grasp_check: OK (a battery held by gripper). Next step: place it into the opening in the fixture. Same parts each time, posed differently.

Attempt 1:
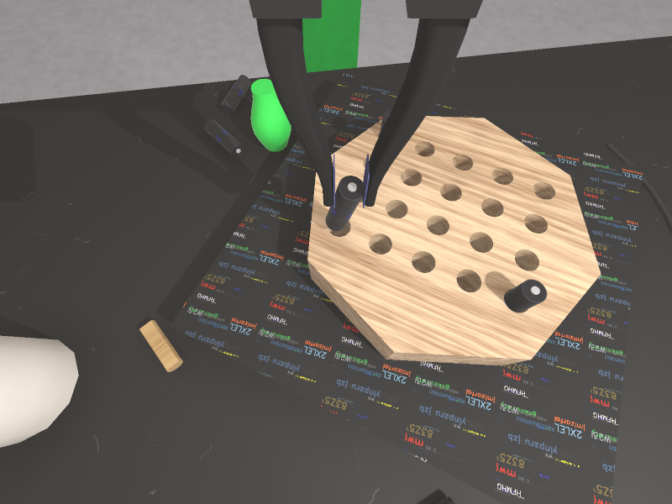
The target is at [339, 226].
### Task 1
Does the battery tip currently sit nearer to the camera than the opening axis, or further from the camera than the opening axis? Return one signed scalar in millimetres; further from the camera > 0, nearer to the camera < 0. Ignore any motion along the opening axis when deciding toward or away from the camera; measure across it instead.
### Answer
-1.6
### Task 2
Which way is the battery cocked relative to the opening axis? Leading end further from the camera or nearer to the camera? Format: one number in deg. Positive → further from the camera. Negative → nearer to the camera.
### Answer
10
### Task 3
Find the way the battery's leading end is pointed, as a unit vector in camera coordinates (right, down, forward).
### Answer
[-0.17, 0.26, 0.95]

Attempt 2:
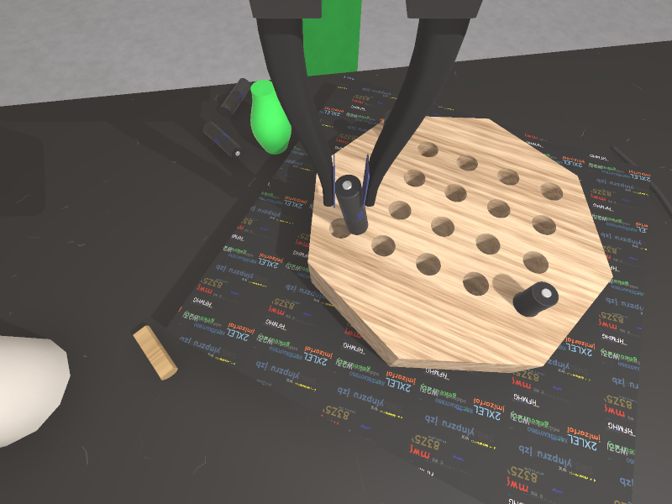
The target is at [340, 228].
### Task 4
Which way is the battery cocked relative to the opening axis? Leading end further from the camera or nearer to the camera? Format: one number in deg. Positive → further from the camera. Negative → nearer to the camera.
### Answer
7
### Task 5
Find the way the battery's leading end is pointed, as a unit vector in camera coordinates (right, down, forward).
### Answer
[0.17, 0.33, 0.93]
